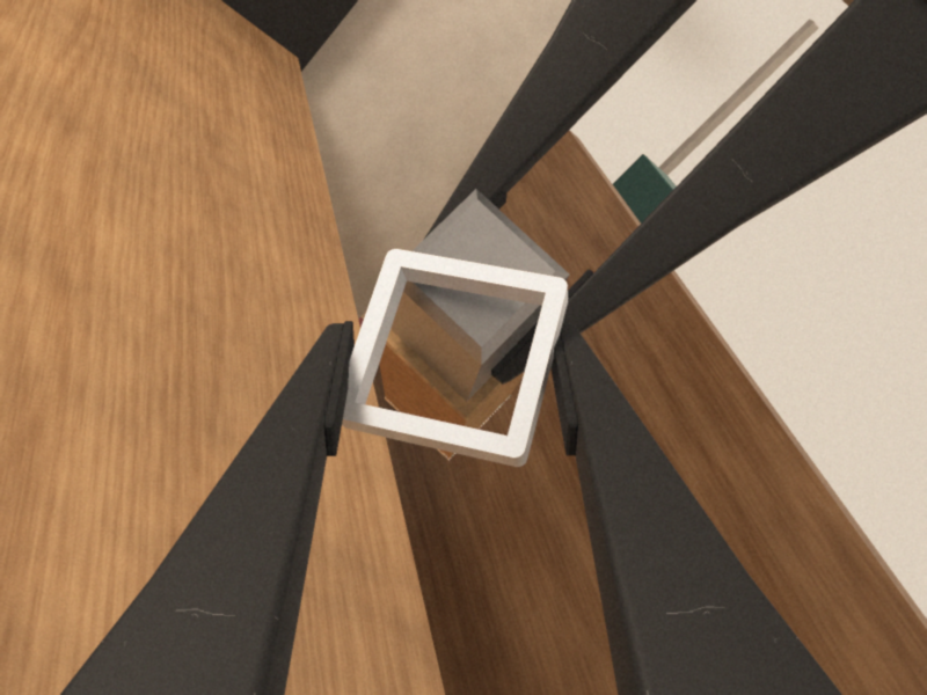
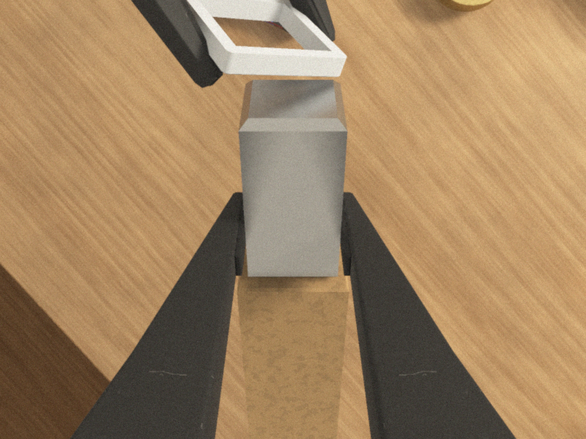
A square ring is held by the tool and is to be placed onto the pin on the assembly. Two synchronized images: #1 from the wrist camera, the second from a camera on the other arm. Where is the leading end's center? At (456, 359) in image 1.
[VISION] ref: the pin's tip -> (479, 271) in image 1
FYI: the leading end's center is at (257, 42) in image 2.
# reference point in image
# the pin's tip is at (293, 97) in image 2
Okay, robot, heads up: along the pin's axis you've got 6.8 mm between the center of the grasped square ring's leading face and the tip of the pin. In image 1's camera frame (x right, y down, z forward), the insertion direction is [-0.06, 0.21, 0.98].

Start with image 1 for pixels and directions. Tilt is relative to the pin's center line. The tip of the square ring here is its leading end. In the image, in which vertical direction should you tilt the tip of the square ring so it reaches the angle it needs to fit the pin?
Up
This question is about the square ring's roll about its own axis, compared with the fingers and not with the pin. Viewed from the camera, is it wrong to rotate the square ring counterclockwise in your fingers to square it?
No
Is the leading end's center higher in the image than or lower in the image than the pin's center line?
Lower
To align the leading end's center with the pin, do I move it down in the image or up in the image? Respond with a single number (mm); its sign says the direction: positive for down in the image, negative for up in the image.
-17.1
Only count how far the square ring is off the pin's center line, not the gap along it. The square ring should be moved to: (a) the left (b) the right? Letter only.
b
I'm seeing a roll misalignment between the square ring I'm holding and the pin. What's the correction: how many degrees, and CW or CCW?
29° CW
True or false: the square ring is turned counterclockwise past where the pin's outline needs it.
True
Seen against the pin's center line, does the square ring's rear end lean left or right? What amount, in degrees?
Left, 11°
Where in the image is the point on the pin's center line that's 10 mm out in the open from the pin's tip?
(483, 254)
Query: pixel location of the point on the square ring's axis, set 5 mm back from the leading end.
(451, 347)
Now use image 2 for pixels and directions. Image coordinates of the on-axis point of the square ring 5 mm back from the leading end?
(262, 22)
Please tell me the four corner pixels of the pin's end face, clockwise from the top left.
(252, 79), (333, 79), (337, 118), (248, 118)
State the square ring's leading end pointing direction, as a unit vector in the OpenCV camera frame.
[-0.29, 0.74, 0.61]
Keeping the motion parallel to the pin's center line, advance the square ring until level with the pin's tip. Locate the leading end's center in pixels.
(258, 69)
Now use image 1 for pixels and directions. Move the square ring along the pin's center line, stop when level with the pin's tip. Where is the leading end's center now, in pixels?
(454, 367)
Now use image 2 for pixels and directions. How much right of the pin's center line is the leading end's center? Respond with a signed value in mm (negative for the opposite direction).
-8.1
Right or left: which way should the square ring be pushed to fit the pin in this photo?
It should be pushed to the right.
